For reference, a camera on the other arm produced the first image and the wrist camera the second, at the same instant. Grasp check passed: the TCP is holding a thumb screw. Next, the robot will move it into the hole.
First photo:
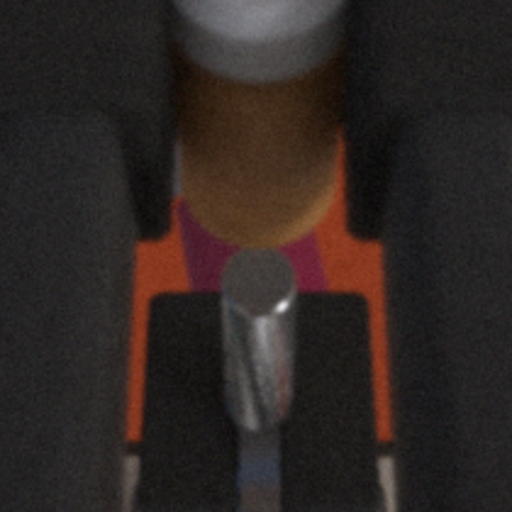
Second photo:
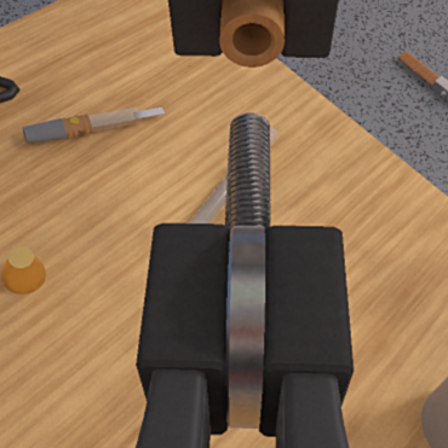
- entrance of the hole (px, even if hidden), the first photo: (259, 176)
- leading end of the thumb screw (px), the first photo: (258, 279)
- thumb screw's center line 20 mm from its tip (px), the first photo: (258, 381)
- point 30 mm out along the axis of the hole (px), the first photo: (259, 359)
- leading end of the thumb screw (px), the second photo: (249, 126)
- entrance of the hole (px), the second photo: (251, 41)
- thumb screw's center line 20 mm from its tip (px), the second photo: (247, 238)
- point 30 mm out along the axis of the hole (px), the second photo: (248, 185)
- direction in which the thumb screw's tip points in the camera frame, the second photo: [0.03, -0.81, 0.59]
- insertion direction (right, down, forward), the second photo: [0.03, -0.81, 0.59]
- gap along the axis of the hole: 17.8 mm
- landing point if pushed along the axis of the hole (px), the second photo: (251, 48)
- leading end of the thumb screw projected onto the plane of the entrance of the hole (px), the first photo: (258, 159)
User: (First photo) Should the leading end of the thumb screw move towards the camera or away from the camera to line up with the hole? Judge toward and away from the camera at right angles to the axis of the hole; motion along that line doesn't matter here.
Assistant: towards
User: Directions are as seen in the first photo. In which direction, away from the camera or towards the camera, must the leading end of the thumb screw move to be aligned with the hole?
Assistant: towards
